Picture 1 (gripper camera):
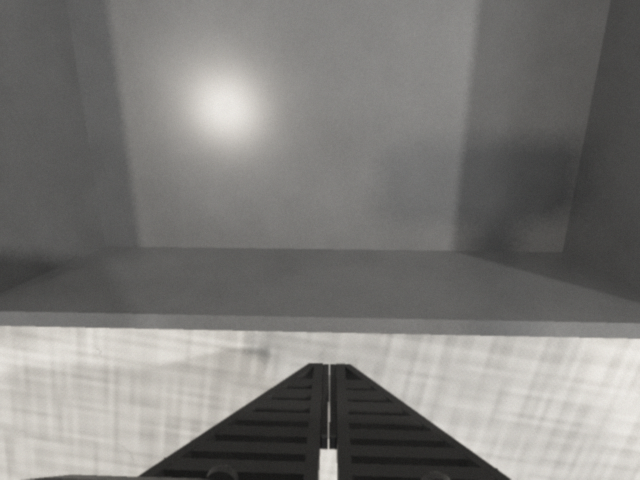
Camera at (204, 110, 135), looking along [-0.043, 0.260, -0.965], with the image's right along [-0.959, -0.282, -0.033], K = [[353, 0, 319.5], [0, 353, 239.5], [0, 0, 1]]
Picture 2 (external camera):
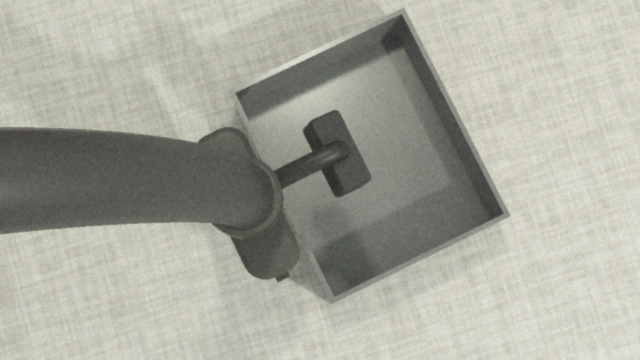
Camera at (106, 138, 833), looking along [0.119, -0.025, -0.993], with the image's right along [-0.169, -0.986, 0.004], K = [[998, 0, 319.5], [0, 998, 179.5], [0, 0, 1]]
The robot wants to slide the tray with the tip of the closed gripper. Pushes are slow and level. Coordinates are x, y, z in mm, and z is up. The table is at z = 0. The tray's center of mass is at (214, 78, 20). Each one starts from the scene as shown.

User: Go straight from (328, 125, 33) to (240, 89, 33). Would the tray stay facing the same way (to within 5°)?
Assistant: Yes

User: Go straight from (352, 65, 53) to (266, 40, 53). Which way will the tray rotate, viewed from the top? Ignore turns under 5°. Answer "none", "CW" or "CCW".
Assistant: CW

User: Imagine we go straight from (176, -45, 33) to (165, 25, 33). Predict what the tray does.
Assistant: It slides, and turns clockwise by about 10° (seen from above).
